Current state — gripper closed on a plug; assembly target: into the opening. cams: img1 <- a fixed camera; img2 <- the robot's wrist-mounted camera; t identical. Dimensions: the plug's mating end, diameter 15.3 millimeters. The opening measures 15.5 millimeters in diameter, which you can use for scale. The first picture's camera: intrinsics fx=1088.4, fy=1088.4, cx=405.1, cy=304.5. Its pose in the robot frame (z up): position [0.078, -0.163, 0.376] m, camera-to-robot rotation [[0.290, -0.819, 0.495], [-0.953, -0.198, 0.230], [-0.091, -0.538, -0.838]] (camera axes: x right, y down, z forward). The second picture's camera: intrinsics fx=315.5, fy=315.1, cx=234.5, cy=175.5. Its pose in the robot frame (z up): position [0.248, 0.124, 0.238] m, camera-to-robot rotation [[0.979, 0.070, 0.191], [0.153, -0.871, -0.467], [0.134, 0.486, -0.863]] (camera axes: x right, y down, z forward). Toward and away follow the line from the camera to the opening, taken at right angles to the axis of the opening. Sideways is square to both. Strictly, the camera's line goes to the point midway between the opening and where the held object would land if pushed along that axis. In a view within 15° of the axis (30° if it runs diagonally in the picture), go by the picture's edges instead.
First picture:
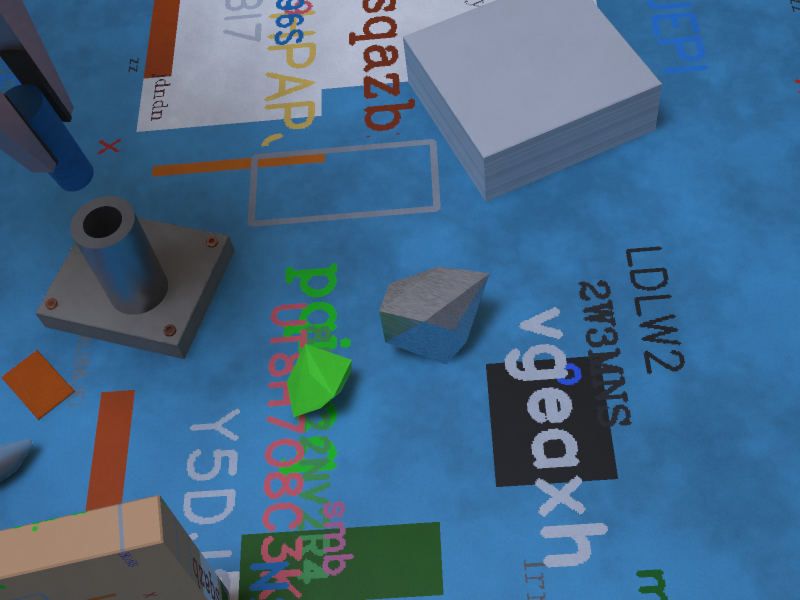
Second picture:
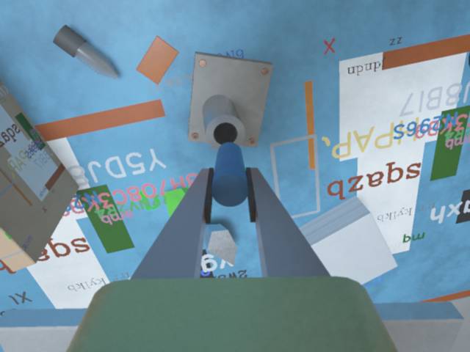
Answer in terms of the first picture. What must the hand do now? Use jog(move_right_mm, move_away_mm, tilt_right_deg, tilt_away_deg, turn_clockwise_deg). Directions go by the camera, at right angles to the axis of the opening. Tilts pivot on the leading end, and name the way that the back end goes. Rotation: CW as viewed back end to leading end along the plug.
jog(0.5, 0.7, 7, 3, 0)

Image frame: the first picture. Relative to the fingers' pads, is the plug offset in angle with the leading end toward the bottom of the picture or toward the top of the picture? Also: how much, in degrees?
0 degrees

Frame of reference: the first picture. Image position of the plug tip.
(76,175)

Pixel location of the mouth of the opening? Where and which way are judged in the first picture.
(102,221)

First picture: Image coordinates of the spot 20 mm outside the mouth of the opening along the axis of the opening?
(85,189)

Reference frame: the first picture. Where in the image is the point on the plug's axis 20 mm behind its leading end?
(51,144)

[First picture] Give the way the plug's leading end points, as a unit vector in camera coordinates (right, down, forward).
[0.16, 0.44, 0.88]

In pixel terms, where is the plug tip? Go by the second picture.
(229,153)

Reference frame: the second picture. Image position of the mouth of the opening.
(225,134)

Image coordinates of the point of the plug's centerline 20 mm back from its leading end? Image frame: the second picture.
(229,168)

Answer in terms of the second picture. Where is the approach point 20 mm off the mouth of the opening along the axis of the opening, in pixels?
(229,146)

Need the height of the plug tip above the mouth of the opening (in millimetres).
29.2 mm

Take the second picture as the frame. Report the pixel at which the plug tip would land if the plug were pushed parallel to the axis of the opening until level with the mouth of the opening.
(224,134)

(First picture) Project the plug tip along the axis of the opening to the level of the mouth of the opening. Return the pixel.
(101,223)

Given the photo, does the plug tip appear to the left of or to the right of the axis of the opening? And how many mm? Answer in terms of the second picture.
Left, 0.9 mm

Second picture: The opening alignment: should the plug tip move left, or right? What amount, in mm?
Right, 0.9 mm
